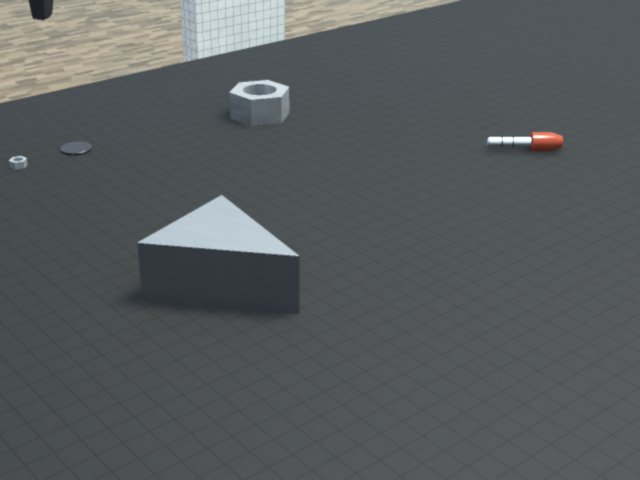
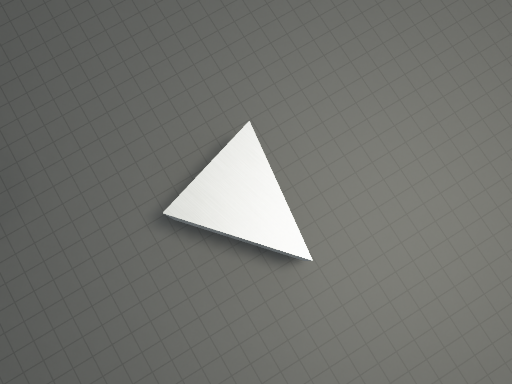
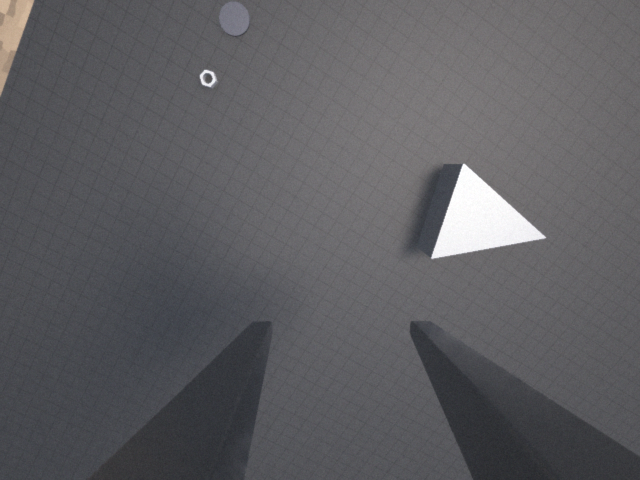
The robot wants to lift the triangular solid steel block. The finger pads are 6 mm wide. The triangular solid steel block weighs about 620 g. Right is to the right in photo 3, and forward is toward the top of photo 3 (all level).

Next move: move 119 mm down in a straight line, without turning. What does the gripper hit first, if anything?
Nothing
